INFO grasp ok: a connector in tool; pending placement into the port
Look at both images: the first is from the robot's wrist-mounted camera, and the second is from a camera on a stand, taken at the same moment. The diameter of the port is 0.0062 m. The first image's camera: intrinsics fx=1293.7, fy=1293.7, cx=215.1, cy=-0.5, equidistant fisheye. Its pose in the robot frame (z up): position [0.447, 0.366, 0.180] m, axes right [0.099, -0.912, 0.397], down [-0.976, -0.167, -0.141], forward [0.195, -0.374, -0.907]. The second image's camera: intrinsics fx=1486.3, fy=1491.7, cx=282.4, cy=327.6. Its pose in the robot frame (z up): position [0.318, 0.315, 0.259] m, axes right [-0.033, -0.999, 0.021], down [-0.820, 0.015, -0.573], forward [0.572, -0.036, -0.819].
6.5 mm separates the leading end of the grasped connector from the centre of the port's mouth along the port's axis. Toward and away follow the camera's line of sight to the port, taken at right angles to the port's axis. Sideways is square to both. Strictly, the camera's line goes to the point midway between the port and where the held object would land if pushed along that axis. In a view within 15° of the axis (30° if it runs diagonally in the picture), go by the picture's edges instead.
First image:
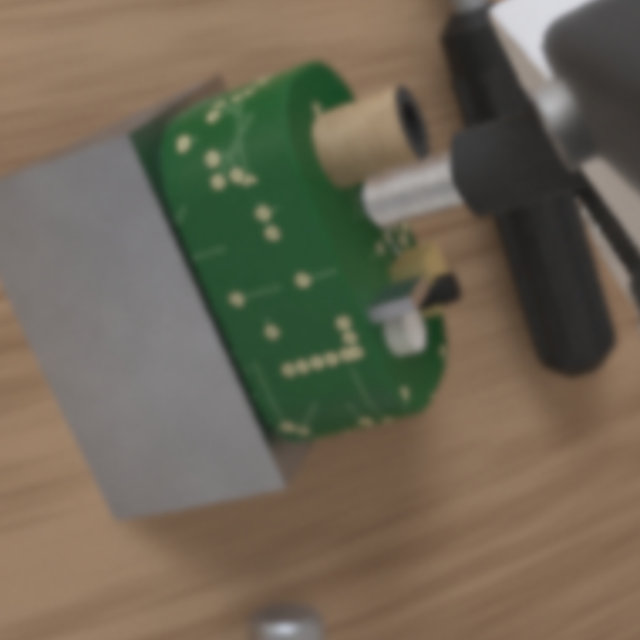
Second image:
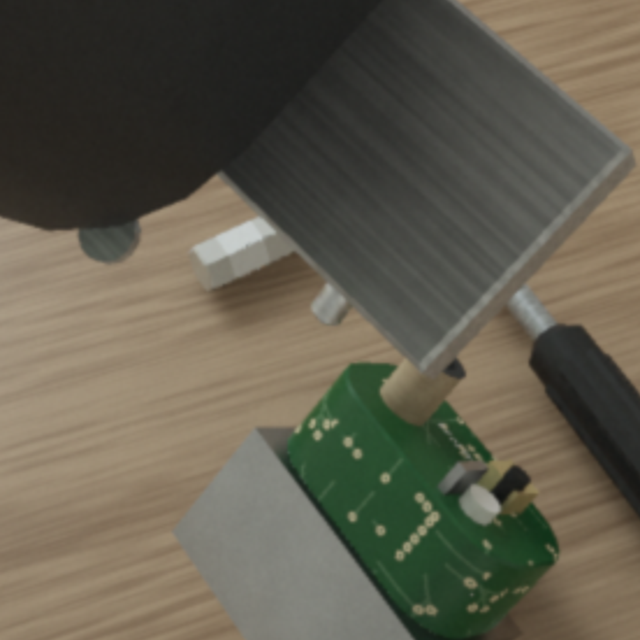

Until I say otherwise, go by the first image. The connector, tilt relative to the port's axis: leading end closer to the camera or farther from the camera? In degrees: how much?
farther, 5.5°
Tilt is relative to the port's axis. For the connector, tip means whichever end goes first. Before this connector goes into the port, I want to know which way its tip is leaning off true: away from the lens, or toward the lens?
Away from the lens
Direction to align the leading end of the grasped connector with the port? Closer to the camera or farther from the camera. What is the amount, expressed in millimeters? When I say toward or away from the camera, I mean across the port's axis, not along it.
farther, 40.3 mm
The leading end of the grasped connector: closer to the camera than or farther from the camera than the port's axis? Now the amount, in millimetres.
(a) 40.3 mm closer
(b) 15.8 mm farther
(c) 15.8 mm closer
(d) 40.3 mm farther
a
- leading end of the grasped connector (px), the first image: [371, 203]
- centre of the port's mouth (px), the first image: [412, 123]
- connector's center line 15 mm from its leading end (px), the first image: [507, 163]
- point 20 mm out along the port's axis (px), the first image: [554, 72]
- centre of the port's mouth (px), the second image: [442, 358]
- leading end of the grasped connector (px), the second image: [323, 317]
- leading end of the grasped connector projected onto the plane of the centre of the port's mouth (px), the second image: [300, 346]
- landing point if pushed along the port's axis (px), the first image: [315, 221]
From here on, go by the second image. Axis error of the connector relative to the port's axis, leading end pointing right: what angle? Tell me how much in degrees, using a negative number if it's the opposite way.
+2.2
